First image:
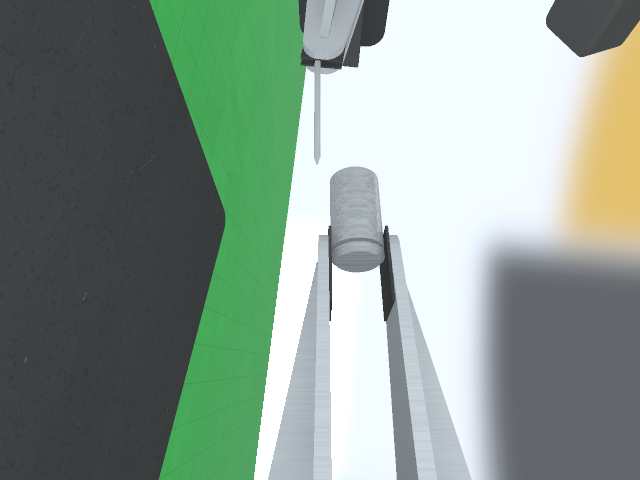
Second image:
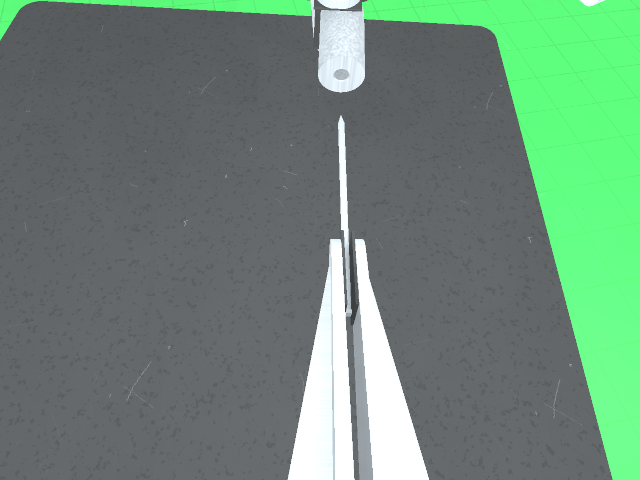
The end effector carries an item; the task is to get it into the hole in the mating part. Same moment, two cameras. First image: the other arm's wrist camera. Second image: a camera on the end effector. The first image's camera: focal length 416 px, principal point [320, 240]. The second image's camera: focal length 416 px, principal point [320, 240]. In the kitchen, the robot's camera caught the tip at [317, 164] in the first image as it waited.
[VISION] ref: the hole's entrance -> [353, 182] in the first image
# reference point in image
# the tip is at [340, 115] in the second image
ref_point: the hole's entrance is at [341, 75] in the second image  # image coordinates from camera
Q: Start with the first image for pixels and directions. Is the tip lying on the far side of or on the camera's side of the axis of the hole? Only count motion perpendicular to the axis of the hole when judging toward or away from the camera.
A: Camera's side

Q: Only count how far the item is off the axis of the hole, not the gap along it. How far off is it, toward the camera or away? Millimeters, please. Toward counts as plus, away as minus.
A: +1.2 mm

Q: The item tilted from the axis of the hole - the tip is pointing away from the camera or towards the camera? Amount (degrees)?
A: Away, 2°

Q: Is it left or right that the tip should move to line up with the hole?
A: Right

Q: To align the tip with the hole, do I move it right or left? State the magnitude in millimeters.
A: Right, 11.2 mm
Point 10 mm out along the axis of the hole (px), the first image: [352, 157]
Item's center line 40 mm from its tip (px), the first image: [317, 76]
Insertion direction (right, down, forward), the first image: [0.00, 0.86, -0.51]
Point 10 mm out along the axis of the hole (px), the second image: [341, 100]
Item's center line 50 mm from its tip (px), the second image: [345, 256]
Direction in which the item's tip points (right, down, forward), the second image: [-0.01, -0.92, 0.39]
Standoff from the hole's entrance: 6.4 mm
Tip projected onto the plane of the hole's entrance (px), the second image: [341, 100]
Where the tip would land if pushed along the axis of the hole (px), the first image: [316, 180]

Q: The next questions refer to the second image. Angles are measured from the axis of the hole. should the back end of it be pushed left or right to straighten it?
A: left

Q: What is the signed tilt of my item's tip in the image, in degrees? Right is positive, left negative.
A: -2°
